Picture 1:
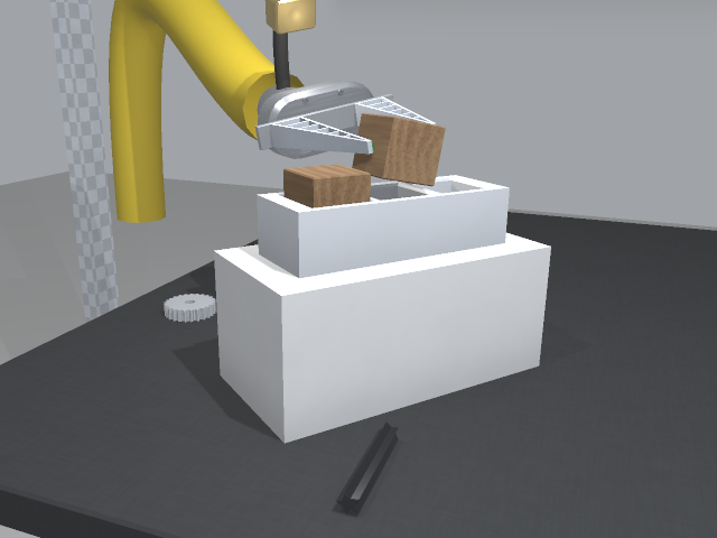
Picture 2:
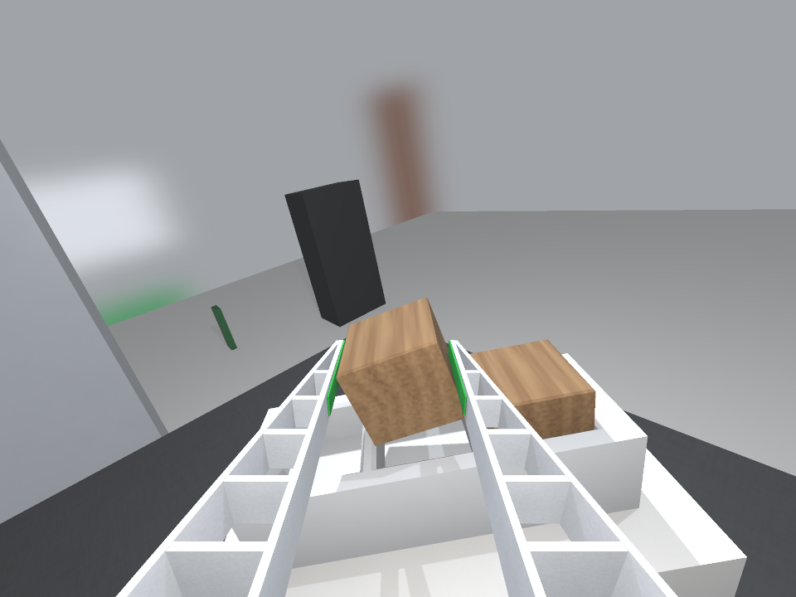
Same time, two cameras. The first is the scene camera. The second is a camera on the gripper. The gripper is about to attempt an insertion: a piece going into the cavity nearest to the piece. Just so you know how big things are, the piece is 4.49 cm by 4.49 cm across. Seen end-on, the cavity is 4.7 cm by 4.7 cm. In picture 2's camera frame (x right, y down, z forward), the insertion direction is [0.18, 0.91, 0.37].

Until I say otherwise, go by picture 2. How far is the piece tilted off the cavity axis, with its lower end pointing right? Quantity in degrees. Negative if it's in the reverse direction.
11
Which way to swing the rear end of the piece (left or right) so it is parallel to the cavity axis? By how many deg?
right, 11 degrees
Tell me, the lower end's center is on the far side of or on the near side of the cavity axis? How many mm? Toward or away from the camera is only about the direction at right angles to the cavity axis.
far side, 3.3 mm
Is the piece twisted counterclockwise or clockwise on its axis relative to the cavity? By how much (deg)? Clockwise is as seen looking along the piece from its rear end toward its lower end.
clockwise, 3 degrees
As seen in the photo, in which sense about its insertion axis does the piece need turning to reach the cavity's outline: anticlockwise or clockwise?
anticlockwise
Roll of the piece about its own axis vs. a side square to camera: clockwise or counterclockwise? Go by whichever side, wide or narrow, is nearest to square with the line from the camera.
clockwise
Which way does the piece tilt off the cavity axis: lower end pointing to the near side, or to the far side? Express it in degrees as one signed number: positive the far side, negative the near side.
0
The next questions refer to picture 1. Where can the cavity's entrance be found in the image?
[390, 191]
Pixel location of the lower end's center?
[392, 178]
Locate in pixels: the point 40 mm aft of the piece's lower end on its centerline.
[402, 124]
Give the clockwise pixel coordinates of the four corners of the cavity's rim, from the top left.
[347, 188], [397, 183], [434, 193], [381, 199]
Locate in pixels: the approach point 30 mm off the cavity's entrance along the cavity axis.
[391, 150]
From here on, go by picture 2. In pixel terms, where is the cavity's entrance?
[420, 419]
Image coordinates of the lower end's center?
[418, 399]
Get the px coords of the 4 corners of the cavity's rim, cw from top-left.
[376, 398], [455, 383], [477, 447], [375, 465]
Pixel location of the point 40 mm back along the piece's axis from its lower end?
[388, 337]
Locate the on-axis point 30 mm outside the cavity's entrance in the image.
[410, 371]
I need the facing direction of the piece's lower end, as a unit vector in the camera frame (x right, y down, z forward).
[0.37, 0.85, 0.37]
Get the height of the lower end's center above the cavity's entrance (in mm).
9.9 mm
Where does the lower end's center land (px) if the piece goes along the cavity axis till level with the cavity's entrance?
[421, 414]
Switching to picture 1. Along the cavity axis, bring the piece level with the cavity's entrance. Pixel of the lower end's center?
[391, 191]
